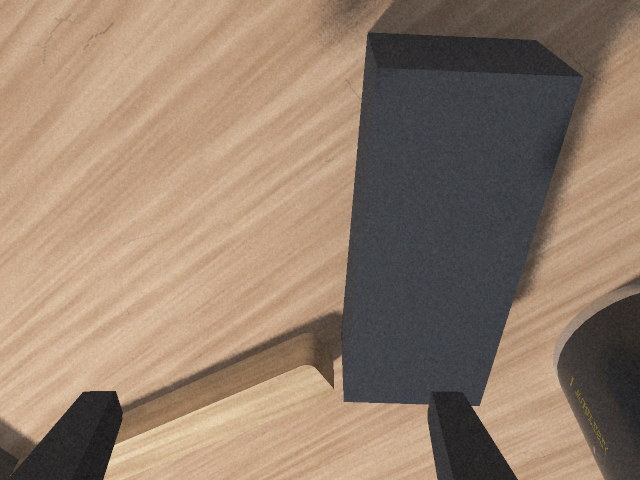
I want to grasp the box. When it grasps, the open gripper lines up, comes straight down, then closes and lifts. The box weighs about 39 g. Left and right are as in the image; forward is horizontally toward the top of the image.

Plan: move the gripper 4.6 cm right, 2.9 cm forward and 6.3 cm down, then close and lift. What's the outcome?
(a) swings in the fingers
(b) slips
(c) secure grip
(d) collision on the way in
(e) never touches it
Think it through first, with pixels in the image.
Open fingertips: (338, 144) and (571, 144)
Their height above the table: 1.3 cm
Way in: clear.
The fingers overlap it by 1.9 cm from their tips.
Width at the pads: 4.5 cm
Once gripped, the pads press on it head-on.
Weight: about 39 g
Center of mass: (429, 240), 2.9 cm horizontally from the middle of where it's gripped
The pads can hold that.
Answer: c

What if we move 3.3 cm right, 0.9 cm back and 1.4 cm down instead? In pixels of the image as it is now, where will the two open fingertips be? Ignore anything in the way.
(288, 380) and (557, 380)

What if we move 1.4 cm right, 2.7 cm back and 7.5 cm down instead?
(242, 280) and (424, 280)

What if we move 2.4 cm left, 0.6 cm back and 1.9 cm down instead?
(50, 352) and (313, 352)

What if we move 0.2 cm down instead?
(121, 396) and (427, 396)

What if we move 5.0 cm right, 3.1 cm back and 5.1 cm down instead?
(350, 337) and (552, 337)

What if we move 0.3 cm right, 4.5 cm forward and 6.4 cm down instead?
(170, 82) and (418, 82)

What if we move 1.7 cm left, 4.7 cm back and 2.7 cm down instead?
(123, 432) and (338, 432)

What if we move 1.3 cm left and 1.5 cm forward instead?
(34, 349) and (369, 349)
